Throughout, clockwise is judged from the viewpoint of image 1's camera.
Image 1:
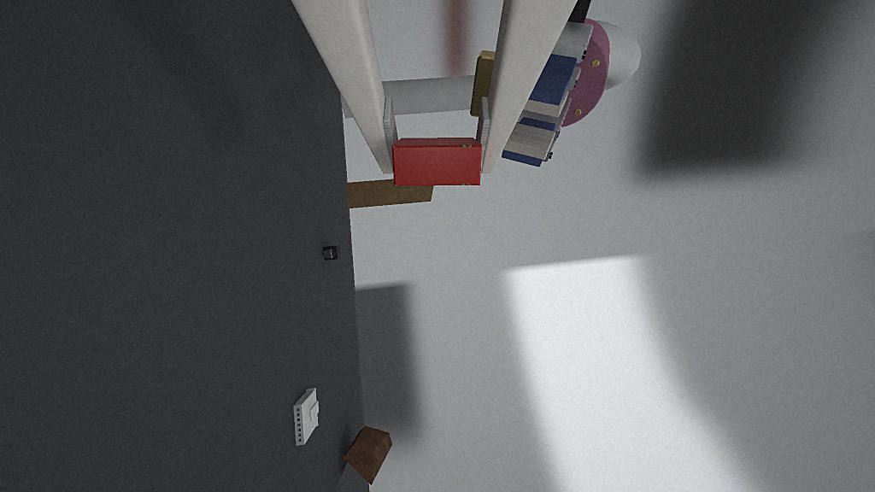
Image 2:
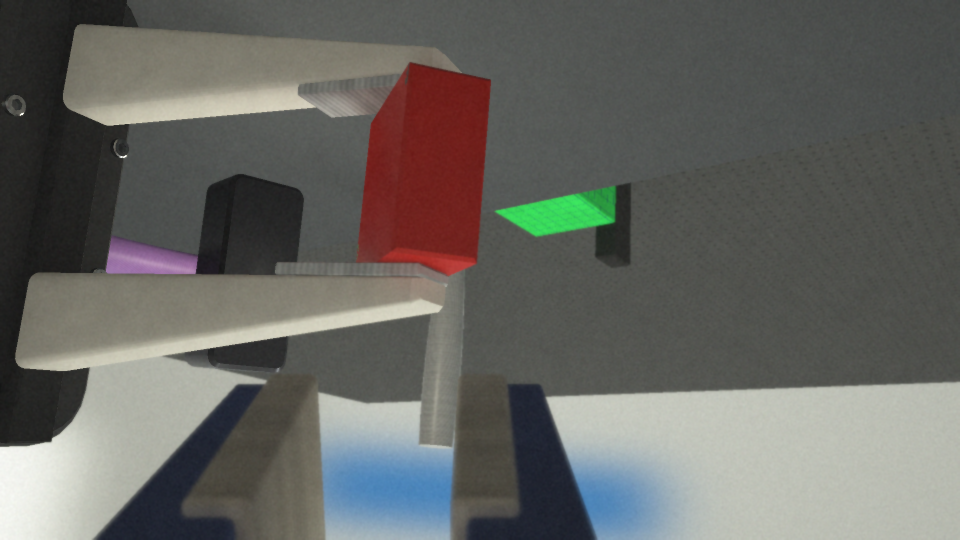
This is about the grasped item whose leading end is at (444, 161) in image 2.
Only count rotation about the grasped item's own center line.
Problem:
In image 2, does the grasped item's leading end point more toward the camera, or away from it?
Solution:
Toward
